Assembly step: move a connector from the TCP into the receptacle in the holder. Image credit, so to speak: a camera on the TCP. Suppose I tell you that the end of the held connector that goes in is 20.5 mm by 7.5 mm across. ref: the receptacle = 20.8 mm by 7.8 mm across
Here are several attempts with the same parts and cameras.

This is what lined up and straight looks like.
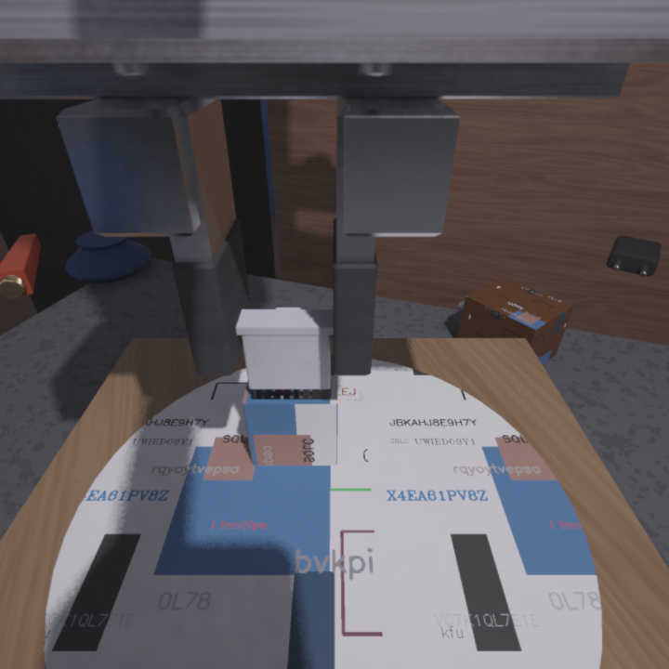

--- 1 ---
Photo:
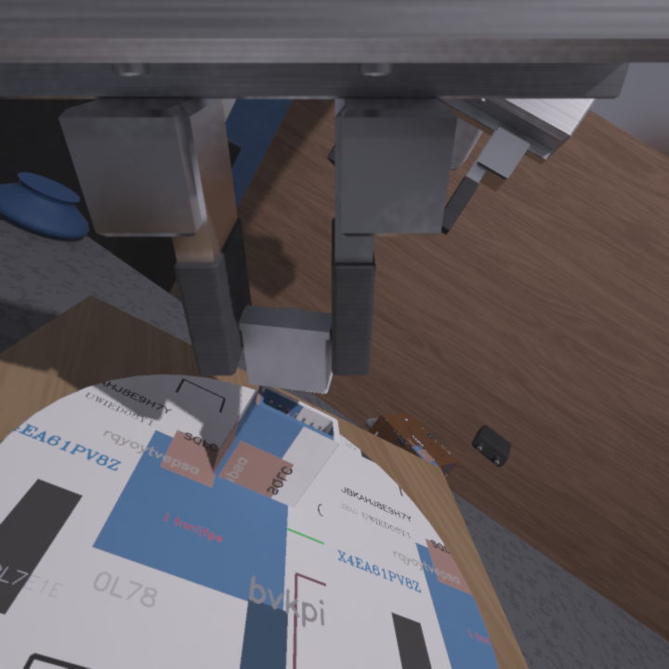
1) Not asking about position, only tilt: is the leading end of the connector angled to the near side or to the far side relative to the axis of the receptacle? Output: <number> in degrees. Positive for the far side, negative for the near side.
23
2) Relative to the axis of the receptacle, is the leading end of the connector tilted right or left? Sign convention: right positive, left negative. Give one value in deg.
27
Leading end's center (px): x=290, y=380
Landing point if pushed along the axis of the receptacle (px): x=279, y=397
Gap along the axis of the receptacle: 5.8 mm

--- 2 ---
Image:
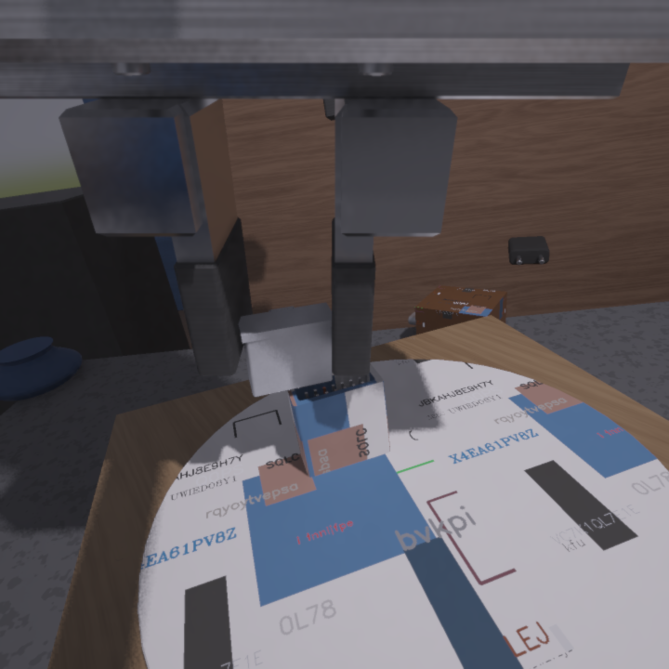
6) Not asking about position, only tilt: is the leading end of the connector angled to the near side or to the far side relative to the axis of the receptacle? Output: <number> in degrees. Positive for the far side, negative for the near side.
9
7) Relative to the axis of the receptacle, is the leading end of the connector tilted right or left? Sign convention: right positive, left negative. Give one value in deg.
-6
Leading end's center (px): x=290, y=380
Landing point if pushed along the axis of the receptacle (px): x=293, y=390
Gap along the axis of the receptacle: 3.3 mm

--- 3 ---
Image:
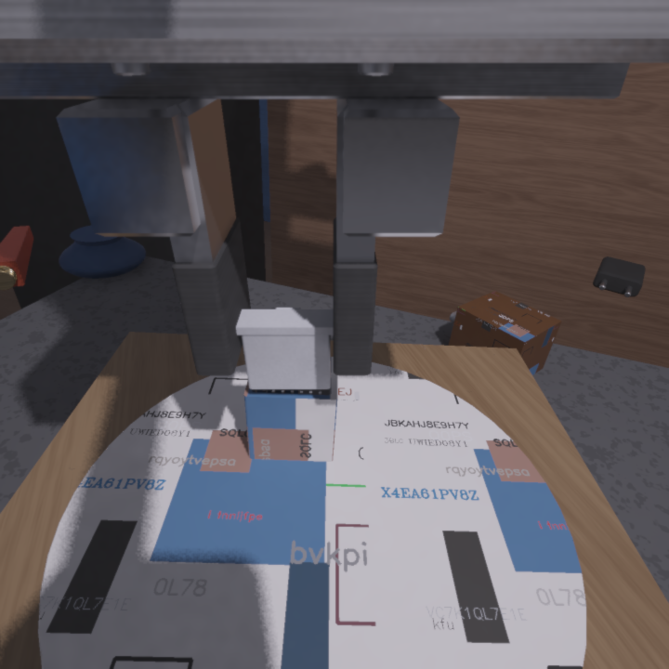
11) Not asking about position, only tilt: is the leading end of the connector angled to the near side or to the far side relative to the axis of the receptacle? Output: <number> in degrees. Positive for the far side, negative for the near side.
1
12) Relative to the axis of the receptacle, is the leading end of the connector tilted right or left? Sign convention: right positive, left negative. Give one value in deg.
3
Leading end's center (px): x=290, y=380
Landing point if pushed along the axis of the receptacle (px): x=290, y=390
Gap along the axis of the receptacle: 3.6 mm

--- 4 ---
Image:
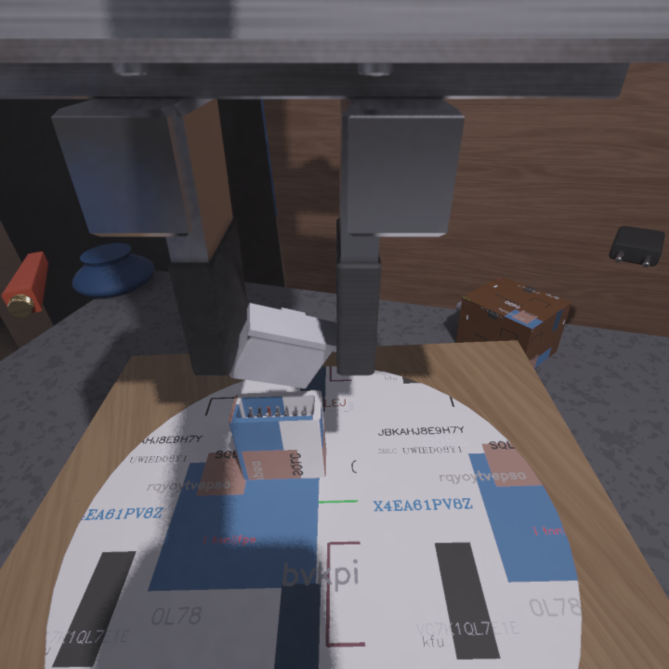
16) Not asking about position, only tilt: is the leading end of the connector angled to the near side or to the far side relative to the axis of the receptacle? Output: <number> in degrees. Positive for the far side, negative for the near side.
18
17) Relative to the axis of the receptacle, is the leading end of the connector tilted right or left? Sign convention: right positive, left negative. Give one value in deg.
-25
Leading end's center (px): x=268, y=372
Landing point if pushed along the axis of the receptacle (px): x=273, y=400
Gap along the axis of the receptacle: 10.3 mm

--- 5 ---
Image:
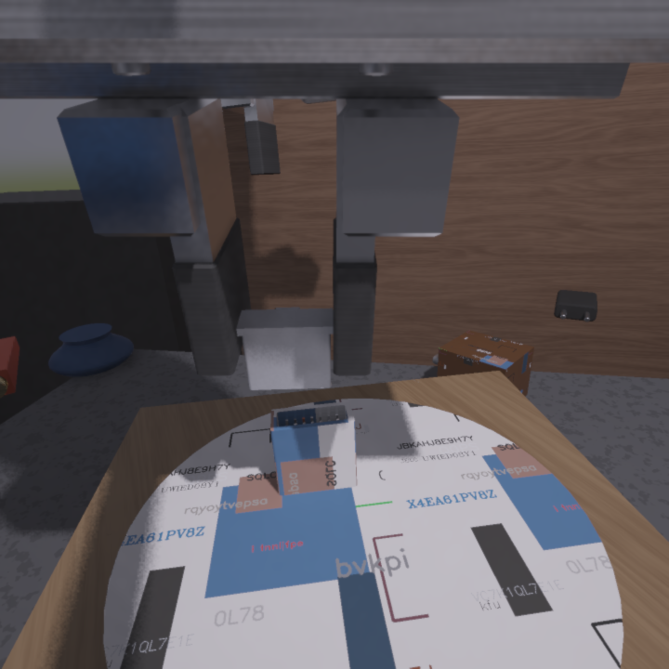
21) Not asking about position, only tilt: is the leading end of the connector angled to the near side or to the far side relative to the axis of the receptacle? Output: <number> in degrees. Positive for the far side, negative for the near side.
12
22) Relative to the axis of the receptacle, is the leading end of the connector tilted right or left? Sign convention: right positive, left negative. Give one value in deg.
-2
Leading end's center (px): x=290, y=380
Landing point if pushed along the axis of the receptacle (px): x=296, y=437
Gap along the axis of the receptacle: 17.9 mm
